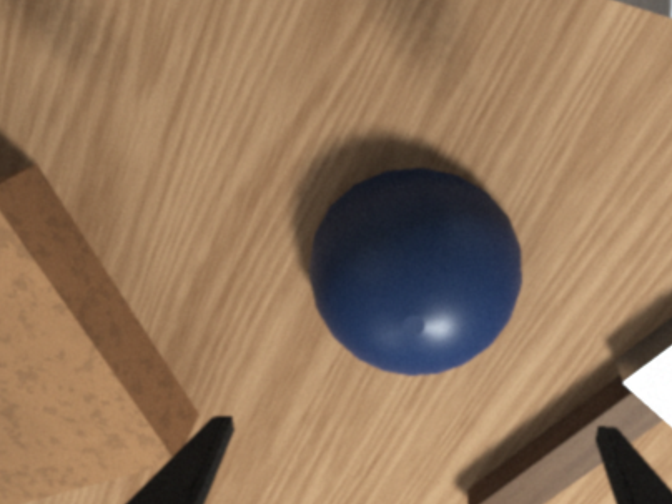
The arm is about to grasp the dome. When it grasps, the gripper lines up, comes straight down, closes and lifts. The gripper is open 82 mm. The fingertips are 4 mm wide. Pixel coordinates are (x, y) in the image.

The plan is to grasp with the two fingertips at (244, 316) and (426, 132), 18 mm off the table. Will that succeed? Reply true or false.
false
